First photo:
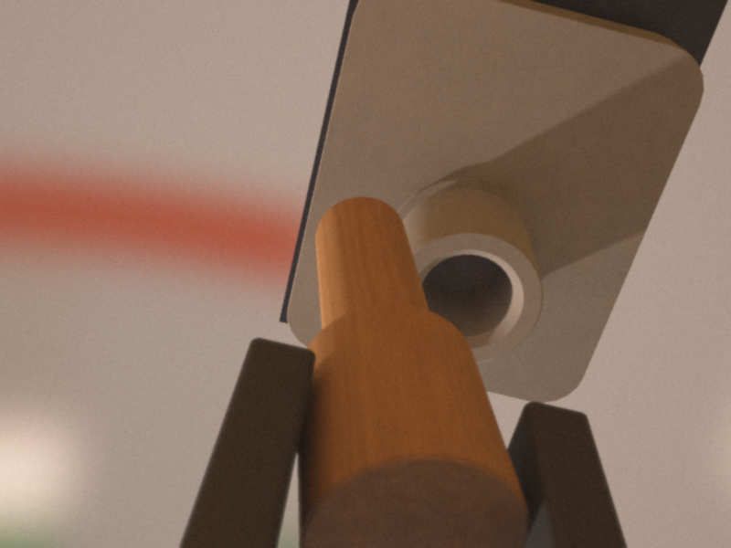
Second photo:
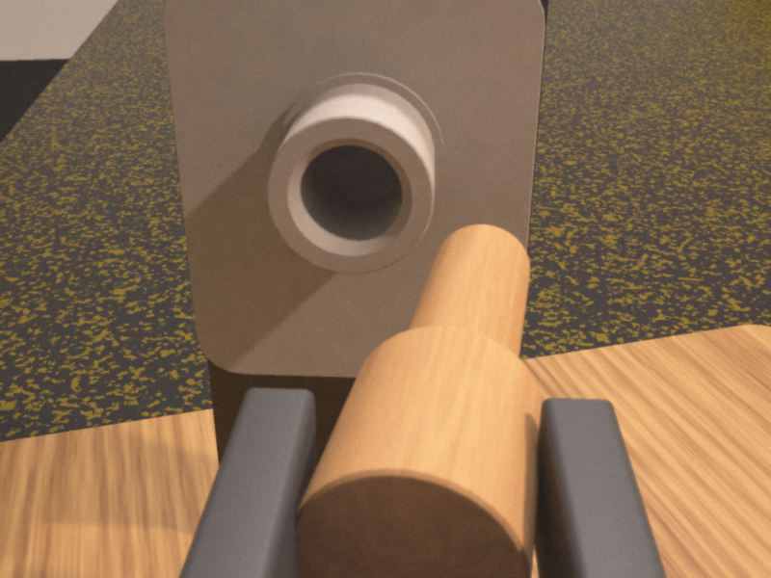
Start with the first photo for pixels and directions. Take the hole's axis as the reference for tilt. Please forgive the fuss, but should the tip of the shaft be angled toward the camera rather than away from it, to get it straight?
No
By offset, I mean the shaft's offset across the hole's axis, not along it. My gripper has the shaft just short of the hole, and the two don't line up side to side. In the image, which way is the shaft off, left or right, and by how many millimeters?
Left, 22.6 mm
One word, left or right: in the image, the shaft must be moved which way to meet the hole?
right
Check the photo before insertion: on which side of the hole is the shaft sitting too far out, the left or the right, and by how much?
The left, 22.6 mm
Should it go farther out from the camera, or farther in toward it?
Farther out from the camera, 17.6 mm.
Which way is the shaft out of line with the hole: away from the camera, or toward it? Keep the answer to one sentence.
It is out of line toward the camera.
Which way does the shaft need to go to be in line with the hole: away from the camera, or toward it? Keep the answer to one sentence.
It needs to go away from the camera.
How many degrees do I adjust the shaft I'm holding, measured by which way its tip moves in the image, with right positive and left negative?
8.0°
